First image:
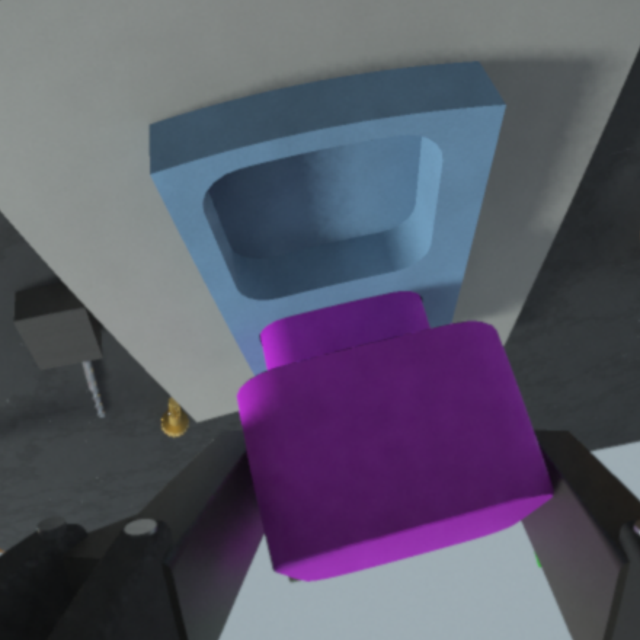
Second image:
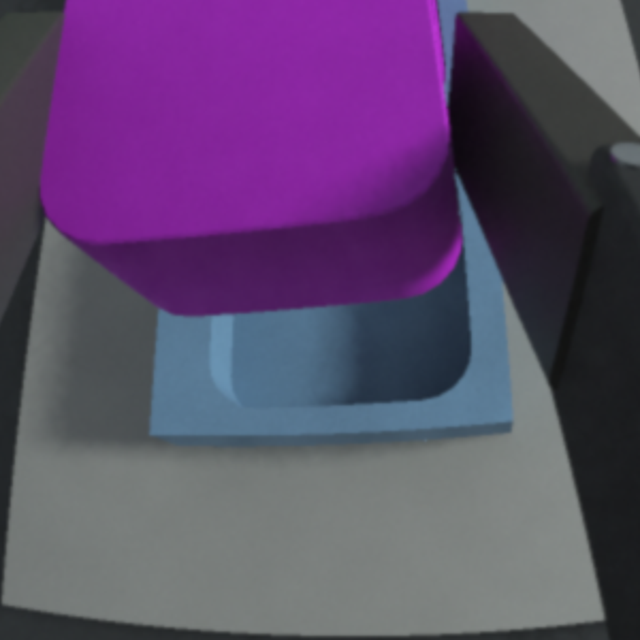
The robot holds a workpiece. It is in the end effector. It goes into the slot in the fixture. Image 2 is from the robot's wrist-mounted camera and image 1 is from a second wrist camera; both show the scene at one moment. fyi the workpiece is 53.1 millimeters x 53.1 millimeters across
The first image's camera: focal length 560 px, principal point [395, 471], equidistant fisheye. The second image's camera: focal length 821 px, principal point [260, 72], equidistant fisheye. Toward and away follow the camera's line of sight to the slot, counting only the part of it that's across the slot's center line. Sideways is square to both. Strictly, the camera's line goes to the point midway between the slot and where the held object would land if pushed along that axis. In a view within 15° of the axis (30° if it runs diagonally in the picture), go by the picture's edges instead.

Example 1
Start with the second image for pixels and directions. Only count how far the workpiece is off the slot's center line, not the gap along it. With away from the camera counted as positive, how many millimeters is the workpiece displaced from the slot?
6.0 mm
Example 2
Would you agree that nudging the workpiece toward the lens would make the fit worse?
No
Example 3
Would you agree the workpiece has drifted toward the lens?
No
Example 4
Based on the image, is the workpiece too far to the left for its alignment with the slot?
No
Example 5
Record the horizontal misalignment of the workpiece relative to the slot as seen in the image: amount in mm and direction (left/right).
3.2 mm right
